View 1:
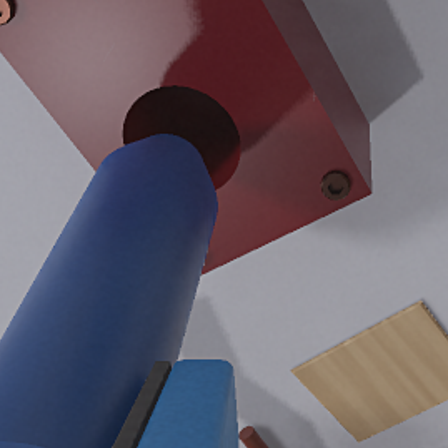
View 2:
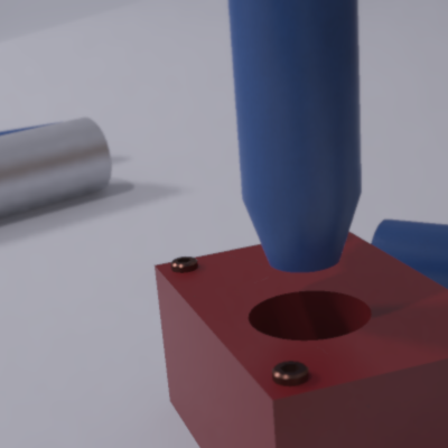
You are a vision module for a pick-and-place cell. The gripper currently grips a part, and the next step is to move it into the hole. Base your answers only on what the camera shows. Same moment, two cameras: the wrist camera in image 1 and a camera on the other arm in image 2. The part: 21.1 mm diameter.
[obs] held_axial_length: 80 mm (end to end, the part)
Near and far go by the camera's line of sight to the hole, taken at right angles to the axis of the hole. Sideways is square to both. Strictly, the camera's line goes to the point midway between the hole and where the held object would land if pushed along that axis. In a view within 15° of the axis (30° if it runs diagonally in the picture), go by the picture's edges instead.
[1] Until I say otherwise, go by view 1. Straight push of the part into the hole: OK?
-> Yes. It's lined up and straight, so push it straight in.
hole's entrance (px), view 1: [182, 143]
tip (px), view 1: [169, 167]
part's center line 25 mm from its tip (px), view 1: [140, 237]
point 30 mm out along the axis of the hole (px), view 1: [151, 221]
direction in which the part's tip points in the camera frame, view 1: [0.00, -0.62, 0.78]
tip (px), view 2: [304, 260]
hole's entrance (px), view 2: [309, 314]
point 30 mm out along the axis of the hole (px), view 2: [302, 158]
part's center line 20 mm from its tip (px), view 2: [299, 153]
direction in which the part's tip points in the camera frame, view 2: [0.11, 0.92, 0.38]
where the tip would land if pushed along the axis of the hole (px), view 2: [306, 313]
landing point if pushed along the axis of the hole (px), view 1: [179, 142]

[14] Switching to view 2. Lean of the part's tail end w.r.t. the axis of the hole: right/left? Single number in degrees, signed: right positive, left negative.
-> 0
